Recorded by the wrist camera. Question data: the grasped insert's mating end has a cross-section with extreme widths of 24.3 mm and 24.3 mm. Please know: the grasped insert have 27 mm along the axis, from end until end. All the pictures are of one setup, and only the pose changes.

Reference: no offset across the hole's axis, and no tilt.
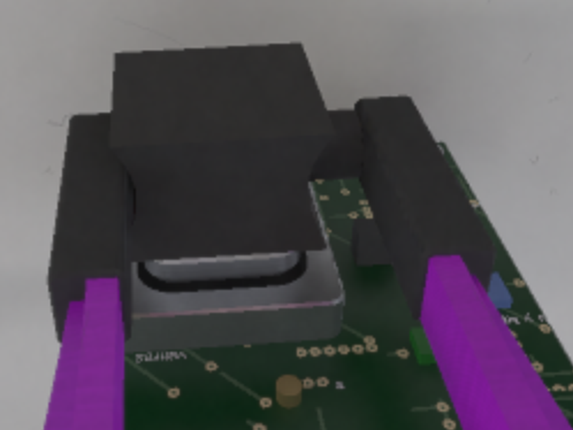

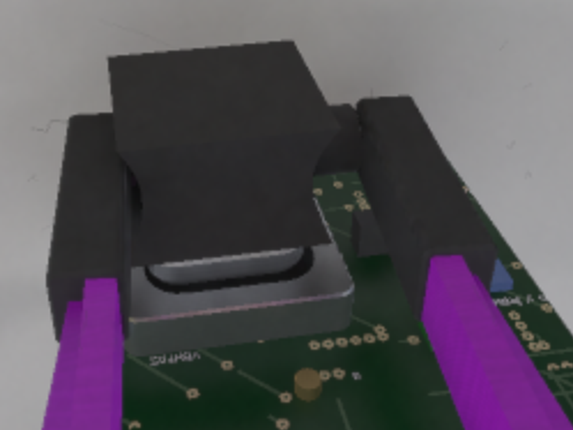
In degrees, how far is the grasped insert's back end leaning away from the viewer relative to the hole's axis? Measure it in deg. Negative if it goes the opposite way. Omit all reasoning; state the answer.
0

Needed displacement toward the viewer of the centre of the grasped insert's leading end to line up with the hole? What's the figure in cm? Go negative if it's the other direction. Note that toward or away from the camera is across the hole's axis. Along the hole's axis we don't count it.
0.00

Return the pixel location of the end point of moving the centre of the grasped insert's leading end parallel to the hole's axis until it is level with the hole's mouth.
(217, 230)

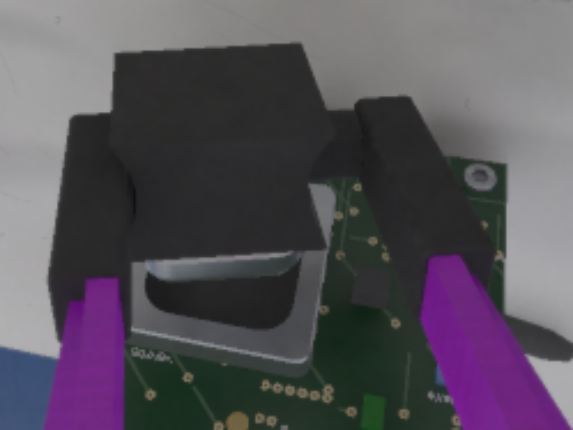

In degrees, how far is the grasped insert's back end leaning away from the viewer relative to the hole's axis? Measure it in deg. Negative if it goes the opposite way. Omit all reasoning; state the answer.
21

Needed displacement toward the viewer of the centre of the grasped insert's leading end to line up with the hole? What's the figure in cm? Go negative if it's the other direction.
-0.37

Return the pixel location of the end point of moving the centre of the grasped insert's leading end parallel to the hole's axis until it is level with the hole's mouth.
(224, 271)

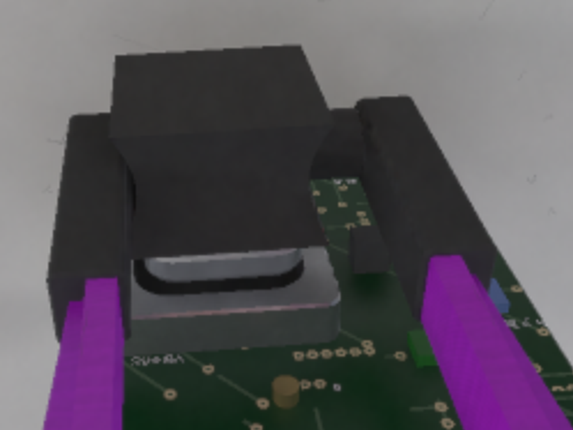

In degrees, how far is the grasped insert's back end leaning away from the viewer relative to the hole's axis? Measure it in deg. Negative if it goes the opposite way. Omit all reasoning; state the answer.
0

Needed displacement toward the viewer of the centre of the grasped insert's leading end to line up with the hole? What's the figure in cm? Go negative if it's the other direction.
-0.10

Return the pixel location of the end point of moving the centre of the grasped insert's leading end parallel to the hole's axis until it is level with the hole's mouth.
(219, 242)
